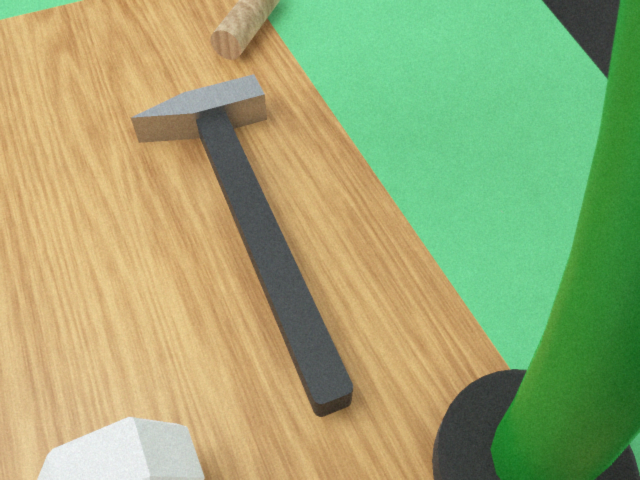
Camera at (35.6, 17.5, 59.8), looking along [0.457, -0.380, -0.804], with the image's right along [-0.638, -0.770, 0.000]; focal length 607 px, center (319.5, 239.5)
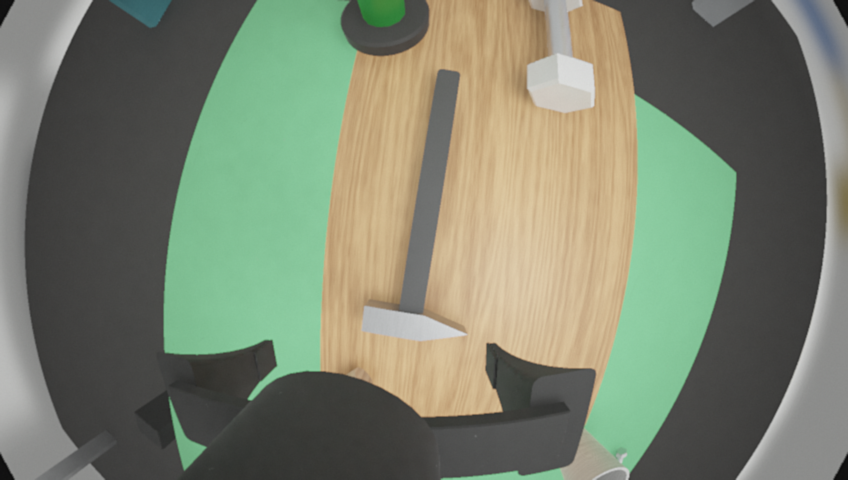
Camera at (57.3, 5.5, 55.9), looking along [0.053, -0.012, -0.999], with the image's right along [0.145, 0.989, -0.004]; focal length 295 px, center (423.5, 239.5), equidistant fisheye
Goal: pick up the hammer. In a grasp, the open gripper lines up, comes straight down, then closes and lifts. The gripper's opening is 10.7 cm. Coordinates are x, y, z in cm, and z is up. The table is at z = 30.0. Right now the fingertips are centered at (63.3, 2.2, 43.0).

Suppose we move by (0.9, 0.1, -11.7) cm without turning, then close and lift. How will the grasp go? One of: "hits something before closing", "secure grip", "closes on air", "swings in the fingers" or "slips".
secure grip

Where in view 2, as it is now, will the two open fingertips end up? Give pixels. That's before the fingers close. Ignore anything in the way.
(339, 308) and (460, 307)

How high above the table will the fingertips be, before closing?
1.3 cm

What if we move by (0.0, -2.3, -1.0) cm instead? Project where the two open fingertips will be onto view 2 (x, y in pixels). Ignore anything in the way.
(251, 346) and (438, 355)

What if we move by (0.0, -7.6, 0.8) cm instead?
(174, 354) and (328, 381)

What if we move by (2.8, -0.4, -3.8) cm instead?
(307, 368) and (471, 370)

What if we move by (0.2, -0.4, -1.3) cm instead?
(280, 348) and (474, 352)
